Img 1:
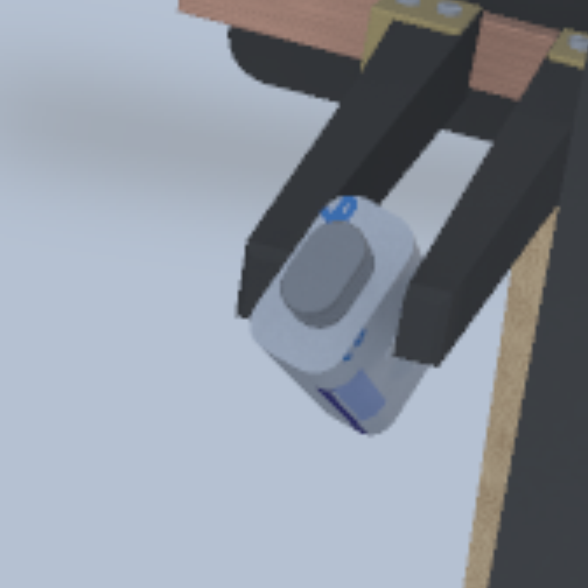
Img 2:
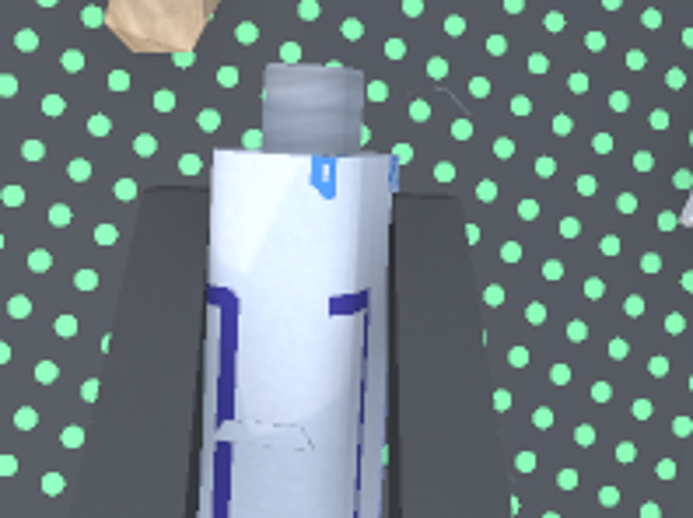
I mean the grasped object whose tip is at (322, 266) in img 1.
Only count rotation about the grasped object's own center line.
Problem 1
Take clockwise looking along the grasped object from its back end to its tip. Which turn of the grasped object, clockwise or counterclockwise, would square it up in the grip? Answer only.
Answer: clockwise
